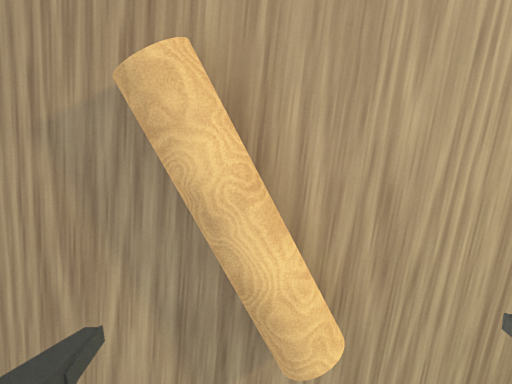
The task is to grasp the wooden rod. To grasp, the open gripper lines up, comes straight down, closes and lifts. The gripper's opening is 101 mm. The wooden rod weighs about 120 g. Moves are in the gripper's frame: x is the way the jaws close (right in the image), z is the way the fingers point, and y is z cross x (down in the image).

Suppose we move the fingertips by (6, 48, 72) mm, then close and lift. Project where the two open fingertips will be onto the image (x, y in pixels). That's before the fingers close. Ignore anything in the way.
(193, 330) and (400, 324)

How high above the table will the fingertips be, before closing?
35 mm

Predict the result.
It slips out of the fingers as they lift.

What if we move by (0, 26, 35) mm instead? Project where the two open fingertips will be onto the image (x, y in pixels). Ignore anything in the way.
(153, 337) and (425, 328)

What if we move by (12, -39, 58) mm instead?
(185, 154) and (440, 145)

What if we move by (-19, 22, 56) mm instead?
(124, 299) and (359, 292)

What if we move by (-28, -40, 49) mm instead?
(73, 158) and (345, 149)

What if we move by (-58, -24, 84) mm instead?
(54, 186) and (263, 179)
